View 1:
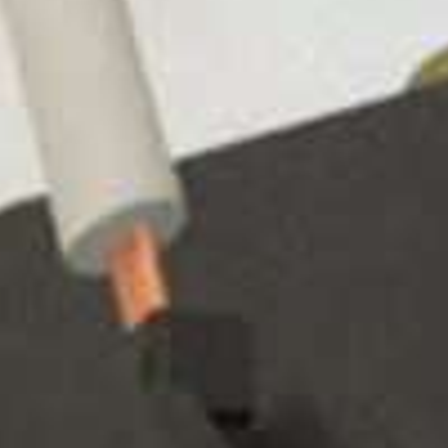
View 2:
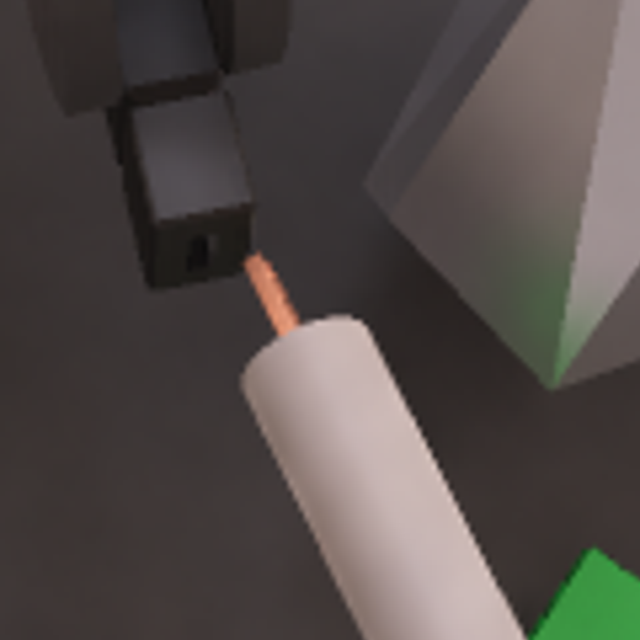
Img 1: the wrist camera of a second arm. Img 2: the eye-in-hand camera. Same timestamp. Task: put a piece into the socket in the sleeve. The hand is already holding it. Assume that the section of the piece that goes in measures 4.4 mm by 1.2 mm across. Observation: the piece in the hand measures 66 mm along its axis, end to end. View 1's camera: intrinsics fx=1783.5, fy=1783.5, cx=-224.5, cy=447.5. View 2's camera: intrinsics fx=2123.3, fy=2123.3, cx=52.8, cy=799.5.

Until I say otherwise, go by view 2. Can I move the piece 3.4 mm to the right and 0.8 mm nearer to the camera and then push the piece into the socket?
Not yet. That move goes the wrong way. Tilt the piece's back end 12° to the left, pivoting on its leading end. Turn it 20° clockwise, as seen from its back end. Move the piece 3.4 mm to the left and 0.8 mm nearer to the camera. Then push it straight in.
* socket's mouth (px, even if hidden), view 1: (193, 338)
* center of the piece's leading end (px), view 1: (147, 319)
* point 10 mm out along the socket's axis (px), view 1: (187, 227)
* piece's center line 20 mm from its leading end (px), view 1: (89, 106)
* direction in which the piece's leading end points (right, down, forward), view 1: [0.17, 0.92, -0.37]
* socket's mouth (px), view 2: (201, 252)
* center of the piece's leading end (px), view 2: (258, 266)
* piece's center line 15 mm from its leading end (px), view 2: (354, 459)
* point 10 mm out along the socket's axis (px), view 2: (234, 389)
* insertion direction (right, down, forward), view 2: [-0.20, -0.96, 0.20]
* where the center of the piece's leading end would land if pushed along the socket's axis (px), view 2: (252, 243)
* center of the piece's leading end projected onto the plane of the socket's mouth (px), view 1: (148, 338)
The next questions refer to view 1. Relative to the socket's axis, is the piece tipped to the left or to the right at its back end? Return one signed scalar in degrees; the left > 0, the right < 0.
11
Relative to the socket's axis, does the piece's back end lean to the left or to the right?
left
